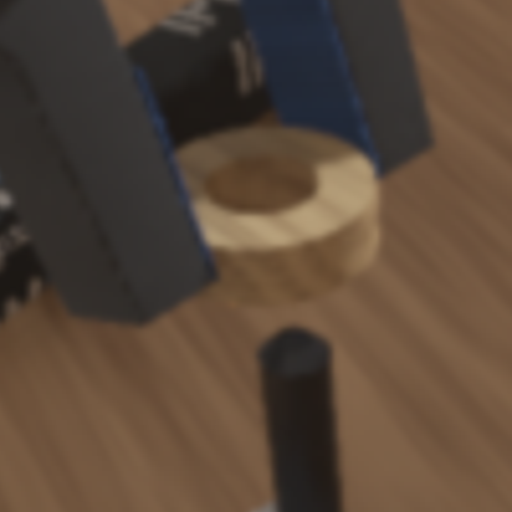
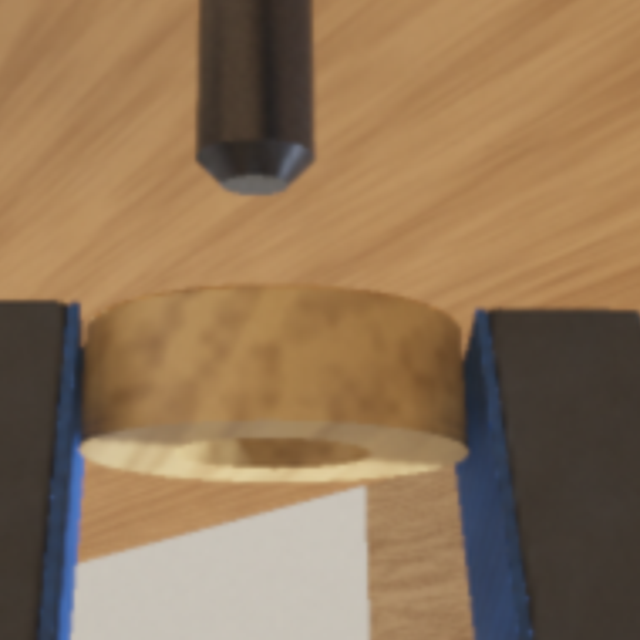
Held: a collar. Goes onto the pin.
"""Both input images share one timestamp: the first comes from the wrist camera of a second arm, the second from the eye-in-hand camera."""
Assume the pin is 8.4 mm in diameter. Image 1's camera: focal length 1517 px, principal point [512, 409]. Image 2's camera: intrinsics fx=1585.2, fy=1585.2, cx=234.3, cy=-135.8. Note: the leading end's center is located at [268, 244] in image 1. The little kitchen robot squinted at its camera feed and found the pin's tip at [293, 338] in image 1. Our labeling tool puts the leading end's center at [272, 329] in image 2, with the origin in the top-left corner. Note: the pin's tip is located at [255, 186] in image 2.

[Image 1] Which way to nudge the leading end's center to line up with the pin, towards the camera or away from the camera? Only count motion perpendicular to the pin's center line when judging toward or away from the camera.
Towards

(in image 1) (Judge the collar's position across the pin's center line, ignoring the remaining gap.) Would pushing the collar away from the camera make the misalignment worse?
Yes

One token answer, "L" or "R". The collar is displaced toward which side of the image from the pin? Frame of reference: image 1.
L

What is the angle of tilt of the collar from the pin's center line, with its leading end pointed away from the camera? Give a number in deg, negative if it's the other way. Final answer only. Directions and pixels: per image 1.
0
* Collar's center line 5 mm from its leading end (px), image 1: [263, 204]
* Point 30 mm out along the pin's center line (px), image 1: [269, 95]
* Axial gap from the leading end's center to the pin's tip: 1.05 cm
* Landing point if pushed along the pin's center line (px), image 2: [272, 169]
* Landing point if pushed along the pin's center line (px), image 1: [276, 321]
